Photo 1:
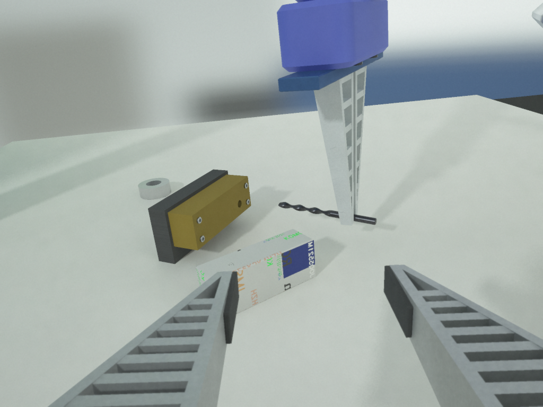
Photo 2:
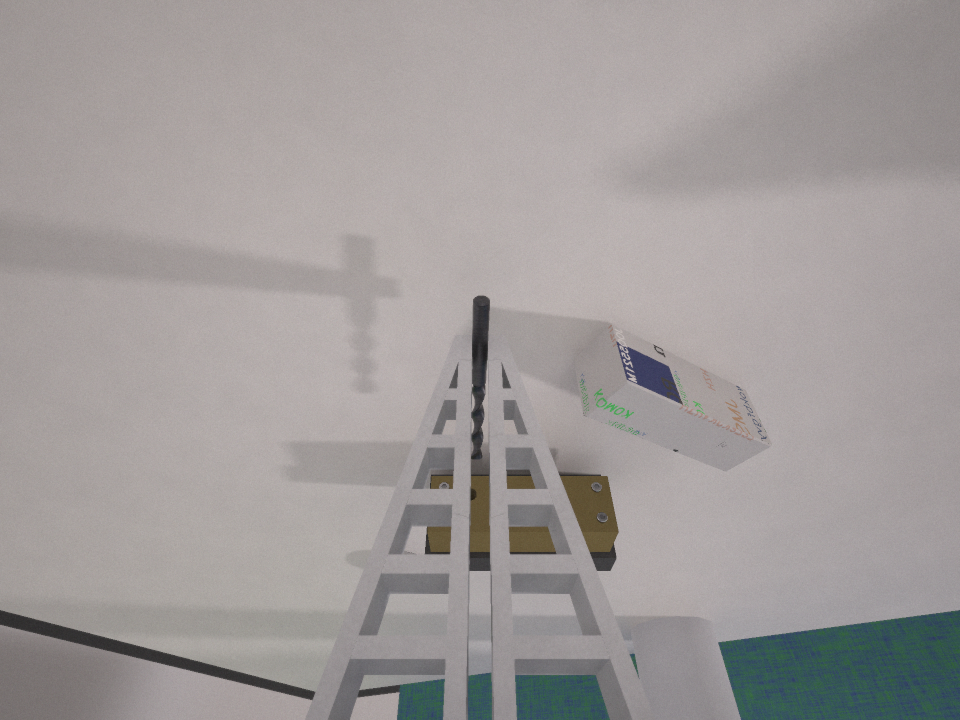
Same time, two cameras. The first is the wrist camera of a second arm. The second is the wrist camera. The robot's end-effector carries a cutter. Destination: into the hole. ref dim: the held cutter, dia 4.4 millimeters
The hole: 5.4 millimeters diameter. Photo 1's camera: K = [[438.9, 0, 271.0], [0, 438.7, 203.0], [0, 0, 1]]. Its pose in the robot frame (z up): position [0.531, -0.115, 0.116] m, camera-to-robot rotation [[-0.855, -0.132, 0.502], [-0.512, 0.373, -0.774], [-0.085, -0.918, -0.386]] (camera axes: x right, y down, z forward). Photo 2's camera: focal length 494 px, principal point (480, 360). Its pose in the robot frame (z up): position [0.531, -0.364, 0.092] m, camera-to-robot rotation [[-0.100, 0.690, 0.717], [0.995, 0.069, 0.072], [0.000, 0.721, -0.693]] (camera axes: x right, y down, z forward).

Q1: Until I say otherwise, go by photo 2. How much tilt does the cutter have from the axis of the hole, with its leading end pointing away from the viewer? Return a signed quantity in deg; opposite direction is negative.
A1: -4
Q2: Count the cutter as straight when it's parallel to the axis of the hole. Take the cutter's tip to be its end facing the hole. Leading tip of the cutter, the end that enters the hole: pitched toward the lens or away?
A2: Toward the lens
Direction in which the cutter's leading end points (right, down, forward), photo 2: [-0.03, 0.74, 0.68]
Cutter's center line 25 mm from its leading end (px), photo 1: (313, 210)
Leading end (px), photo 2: (475, 457)
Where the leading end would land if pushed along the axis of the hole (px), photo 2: (476, 503)
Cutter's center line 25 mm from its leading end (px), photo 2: (477, 408)
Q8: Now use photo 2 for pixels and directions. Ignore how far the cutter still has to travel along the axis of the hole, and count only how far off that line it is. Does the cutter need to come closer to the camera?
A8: No.
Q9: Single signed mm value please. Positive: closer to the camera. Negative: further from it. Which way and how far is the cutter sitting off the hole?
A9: 4.3
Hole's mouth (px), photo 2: (469, 494)
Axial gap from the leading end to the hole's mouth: 0.0333 m
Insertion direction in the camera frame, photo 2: [0.00, 0.69, 0.72]
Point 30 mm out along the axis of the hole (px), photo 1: (277, 207)
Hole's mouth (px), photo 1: (239, 203)
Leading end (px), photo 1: (279, 204)
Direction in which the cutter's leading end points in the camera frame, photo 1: [-0.89, -0.16, 0.42]
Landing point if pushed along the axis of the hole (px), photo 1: (237, 199)
